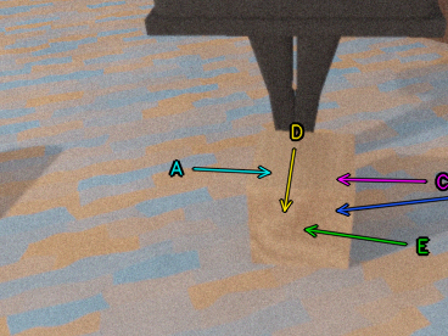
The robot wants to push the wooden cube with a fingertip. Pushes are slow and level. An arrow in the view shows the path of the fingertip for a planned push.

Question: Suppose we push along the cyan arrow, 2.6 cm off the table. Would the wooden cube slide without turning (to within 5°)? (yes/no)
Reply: yes
